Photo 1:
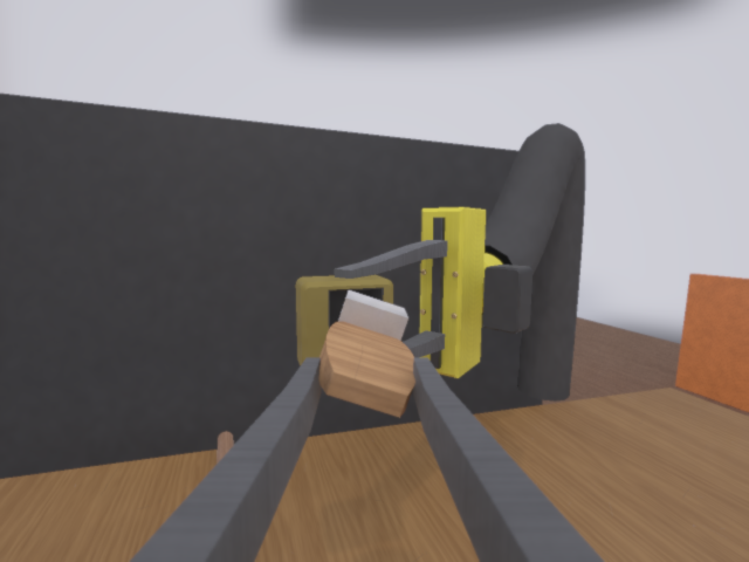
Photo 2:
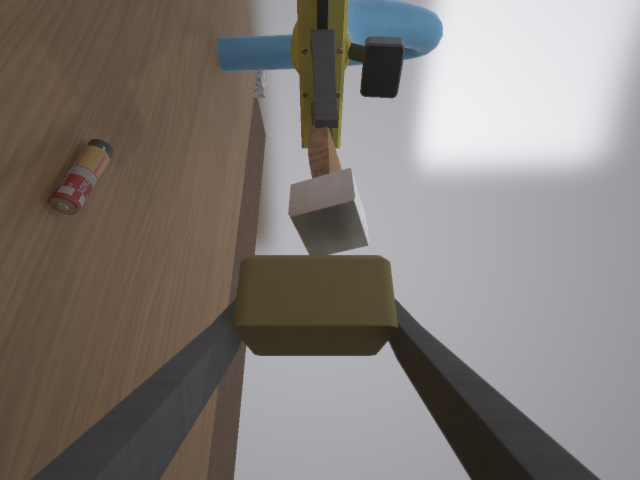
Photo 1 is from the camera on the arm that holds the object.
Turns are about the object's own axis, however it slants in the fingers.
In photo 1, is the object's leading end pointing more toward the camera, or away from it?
away
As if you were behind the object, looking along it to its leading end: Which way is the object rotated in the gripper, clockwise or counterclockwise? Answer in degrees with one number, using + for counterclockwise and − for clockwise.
-18
